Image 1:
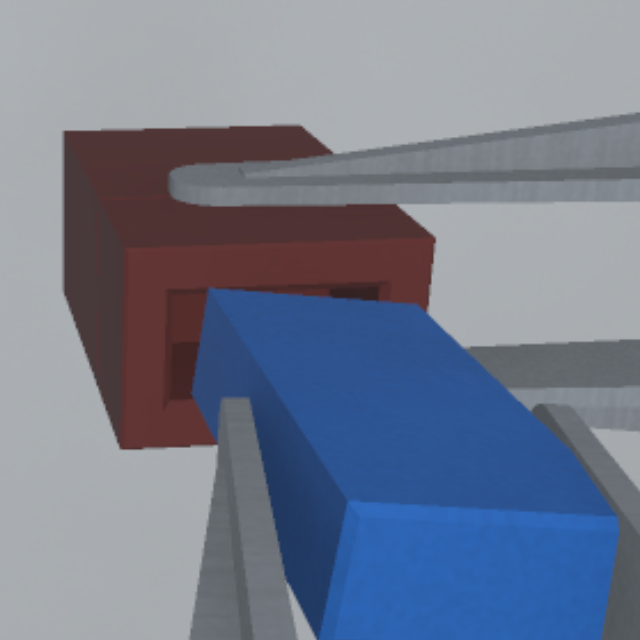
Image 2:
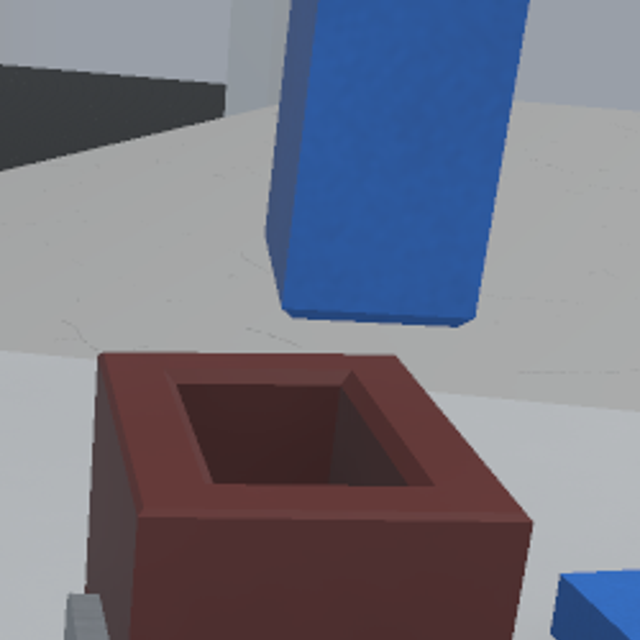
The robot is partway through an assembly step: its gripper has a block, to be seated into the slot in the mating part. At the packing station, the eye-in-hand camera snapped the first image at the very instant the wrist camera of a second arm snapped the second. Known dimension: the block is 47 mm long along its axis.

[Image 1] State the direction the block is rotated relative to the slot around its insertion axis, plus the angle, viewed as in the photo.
clockwise, 7°
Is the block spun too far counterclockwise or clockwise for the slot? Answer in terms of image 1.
Clockwise
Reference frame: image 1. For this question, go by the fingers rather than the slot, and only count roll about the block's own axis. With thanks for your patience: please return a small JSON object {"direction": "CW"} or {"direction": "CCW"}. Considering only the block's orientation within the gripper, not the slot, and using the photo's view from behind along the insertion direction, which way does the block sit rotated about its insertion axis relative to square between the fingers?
{"direction": "CW"}
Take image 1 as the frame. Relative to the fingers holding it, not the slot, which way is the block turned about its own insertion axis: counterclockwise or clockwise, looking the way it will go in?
Clockwise
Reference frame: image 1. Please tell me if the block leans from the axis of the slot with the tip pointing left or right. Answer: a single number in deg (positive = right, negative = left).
1
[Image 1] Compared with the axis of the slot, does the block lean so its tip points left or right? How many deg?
1 degree right
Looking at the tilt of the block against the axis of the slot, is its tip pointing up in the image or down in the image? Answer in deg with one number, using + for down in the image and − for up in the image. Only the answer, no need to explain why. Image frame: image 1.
1
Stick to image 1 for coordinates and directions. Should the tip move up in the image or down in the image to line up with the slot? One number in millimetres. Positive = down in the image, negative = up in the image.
3.6
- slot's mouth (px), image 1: (276,347)
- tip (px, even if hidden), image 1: (302,346)
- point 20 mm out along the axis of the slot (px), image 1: (330,425)
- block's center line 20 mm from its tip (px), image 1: (363,427)
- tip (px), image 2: (357,284)
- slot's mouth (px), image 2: (285,421)
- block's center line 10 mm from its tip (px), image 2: (380,121)
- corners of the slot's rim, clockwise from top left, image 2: (176,371), (341,373), (417,481), (218,478)
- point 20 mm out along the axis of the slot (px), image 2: (319,107)
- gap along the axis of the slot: 9.2 mm
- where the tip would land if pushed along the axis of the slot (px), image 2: (340,422)
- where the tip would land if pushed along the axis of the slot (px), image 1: (278,314)
